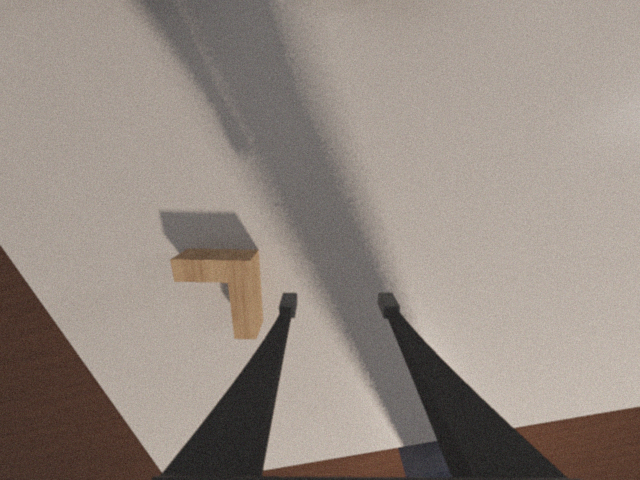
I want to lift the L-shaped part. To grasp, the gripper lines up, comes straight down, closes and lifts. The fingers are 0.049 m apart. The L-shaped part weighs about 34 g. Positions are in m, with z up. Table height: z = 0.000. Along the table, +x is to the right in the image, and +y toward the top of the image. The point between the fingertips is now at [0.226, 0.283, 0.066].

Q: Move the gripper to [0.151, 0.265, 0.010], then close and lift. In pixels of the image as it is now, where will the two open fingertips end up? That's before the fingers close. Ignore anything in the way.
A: [218, 282] and [274, 282]

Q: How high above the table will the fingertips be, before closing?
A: 0.010 m

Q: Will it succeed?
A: Yes.

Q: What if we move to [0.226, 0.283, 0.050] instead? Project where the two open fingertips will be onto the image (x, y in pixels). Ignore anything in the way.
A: [300, 284] and [373, 285]

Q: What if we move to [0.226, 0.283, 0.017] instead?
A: [303, 266] and [363, 266]

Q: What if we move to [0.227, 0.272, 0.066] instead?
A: [300, 313] and [379, 313]
